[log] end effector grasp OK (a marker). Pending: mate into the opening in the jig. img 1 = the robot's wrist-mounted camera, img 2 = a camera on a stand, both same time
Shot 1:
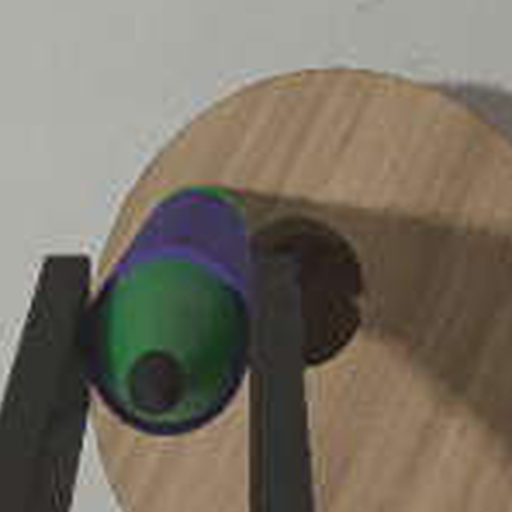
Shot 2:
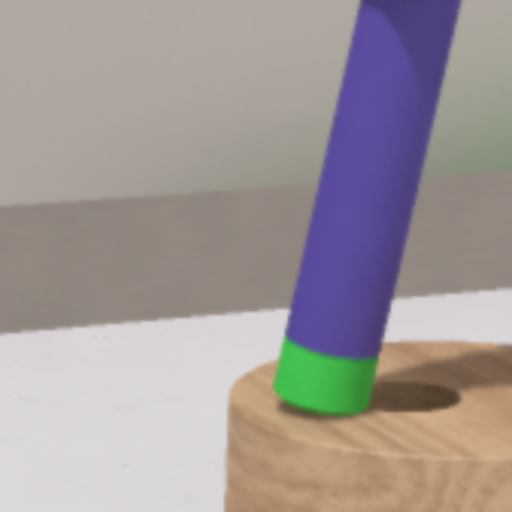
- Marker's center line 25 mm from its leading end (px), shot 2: [349, 269]
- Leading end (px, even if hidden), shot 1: [196, 242]
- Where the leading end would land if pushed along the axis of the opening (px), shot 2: [319, 409]
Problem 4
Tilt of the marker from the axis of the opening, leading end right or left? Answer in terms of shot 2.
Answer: Left
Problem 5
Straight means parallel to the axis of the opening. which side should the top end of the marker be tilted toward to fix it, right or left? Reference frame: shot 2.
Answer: left
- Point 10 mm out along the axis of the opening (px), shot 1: [295, 288]
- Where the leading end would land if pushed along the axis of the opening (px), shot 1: [197, 243]
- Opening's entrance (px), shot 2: [402, 396]
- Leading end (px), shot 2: [319, 400]
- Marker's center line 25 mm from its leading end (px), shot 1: [190, 262]
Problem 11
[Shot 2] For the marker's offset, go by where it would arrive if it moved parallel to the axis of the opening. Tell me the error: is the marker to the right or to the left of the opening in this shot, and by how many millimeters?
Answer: To the left, 15 millimeters
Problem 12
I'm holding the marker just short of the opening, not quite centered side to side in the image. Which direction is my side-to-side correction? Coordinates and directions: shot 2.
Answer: Rightward.
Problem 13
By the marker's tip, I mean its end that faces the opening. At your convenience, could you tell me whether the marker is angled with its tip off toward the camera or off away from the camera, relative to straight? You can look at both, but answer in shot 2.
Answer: Away
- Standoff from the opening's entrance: 2 mm
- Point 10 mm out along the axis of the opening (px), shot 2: [405, 343]
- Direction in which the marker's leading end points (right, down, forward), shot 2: [-0.24, 0.96, 0.13]
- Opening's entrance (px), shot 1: [297, 290]
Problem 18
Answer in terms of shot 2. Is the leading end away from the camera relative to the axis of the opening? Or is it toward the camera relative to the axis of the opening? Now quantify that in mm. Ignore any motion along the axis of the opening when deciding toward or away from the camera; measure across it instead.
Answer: 10 mm toward
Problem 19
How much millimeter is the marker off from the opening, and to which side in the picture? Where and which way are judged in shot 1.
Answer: 16 mm to the left
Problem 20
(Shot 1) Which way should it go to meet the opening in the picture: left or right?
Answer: Right
